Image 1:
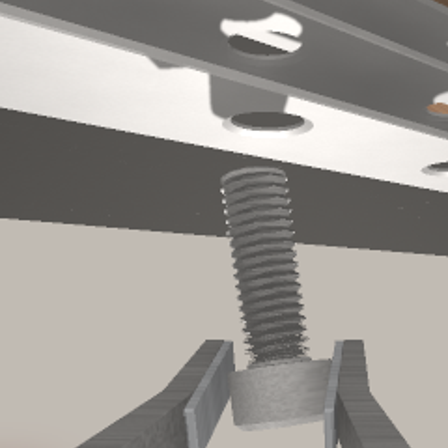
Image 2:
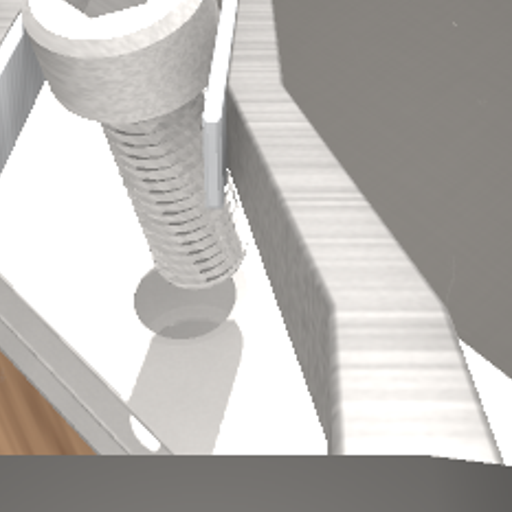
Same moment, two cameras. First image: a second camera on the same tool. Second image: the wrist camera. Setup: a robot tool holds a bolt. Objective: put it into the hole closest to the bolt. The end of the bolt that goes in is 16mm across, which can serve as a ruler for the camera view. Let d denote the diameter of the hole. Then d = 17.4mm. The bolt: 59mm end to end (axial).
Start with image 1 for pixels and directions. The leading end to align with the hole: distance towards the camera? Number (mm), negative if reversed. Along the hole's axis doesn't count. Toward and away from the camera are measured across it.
0
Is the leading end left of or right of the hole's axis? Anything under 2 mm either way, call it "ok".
left
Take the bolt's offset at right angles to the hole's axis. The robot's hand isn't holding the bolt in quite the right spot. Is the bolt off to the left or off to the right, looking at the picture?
It's off to the left.
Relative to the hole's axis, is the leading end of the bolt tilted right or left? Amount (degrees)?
left, 6°
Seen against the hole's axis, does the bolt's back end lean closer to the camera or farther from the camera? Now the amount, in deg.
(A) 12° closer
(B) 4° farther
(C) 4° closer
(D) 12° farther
C
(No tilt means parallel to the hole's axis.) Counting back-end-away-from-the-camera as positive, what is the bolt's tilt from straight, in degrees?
-4 degrees
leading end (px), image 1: [253, 176]
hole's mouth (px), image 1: [268, 125]
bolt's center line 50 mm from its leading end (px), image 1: [282, 384]
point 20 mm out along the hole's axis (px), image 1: [271, 211]
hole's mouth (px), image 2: [184, 293]
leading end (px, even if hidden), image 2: [201, 251]
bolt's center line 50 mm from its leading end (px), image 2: [128, 32]
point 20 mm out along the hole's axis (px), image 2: [172, 215]
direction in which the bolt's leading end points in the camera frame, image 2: [0.14, 0.70, 0.70]
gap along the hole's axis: 12 mm
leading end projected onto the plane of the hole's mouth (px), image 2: [207, 295]
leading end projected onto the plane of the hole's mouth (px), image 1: [251, 125]
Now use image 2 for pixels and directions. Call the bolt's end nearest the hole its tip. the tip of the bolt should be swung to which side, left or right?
left
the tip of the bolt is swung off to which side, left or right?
right
